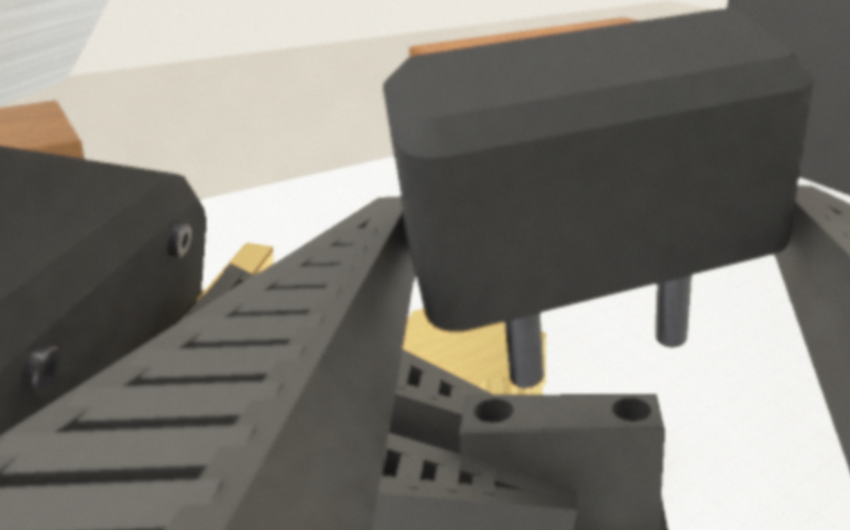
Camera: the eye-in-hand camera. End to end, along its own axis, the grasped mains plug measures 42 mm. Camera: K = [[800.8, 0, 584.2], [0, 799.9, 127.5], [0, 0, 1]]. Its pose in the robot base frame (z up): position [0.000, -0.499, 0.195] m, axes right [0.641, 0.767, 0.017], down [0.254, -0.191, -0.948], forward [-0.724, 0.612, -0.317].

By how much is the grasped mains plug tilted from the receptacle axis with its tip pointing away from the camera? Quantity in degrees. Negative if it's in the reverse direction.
15
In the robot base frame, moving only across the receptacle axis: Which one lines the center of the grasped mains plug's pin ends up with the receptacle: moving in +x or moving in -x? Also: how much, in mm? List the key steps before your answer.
Move right ≈ -4.8 mm, along [0.65, 0.76, -0.01]
Move away from the camera ≈ 7.4 mm, along [-0.76, 0.65, -0.05]
x: -4.8 × 0.65 + 7.4 × -0.76 = -8.7 mm
Answer: -x, 8.7 mm
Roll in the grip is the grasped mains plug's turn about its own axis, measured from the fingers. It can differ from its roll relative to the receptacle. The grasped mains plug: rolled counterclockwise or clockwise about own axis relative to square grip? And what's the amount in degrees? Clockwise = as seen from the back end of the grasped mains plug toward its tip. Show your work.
Across its tip, its midline runs from (510, 382) to (685, 334)
Square in the fingers, that would run from (507, 362) to (693, 353)
So it's rolled about 16° counterclockwise
Answer: Counterclockwise, 16°
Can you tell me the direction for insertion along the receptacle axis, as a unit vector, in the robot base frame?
[0.03, -0.03, -1.00]
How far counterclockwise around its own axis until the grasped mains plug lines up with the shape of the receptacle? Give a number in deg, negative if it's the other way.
-16
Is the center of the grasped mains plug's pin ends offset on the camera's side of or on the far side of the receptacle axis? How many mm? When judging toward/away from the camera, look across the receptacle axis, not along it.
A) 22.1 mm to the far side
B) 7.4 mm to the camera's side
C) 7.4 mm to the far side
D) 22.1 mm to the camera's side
B
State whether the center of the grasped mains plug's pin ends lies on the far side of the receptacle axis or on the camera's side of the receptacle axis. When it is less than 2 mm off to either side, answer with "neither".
Camera's side
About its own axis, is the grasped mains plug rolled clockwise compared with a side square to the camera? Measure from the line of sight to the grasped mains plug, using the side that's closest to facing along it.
No
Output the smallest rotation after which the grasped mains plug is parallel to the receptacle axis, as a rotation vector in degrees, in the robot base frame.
[-11, -10, 0]
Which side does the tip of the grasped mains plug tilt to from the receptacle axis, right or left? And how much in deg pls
Right, 2°
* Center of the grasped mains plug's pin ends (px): (600, 357)
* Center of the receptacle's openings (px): (562, 409)
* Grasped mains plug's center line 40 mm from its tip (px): (598, 70)
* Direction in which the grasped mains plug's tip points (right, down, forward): [0.02, 0.86, 0.52]
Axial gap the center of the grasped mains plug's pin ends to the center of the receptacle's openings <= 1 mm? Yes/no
No
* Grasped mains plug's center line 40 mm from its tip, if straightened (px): (611, 39)
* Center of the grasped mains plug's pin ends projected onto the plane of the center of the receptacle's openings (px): (597, 446)
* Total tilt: 15°
